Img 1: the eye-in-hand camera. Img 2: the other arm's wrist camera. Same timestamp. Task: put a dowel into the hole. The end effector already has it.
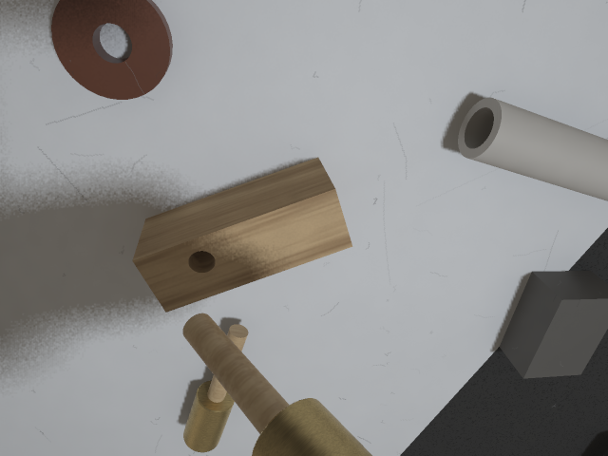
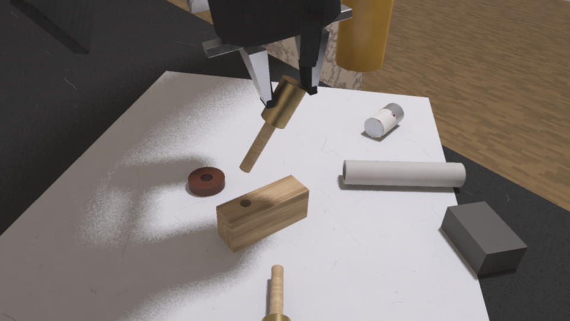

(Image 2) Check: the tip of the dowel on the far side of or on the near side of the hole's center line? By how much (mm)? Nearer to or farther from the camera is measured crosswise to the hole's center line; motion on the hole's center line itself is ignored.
0 mm
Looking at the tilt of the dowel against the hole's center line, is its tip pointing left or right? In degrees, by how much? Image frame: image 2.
28 degrees left
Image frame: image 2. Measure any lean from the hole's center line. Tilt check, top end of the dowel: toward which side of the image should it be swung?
Left
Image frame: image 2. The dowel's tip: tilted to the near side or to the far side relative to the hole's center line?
Near side
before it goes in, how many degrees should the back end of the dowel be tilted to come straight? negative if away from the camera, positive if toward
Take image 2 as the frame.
+7°
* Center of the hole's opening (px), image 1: x=201, y=262
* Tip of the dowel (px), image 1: x=197, y=326
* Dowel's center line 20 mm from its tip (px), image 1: x=232, y=368
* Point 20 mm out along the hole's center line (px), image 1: x=199, y=297
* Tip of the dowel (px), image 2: x=244, y=169
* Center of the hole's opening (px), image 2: x=245, y=203
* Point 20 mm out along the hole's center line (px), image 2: x=245, y=183
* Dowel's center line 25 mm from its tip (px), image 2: x=260, y=142
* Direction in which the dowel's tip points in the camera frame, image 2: [-0.49, 0.79, 0.36]
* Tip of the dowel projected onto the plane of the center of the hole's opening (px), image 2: x=245, y=203
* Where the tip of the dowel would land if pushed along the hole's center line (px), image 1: x=201, y=261
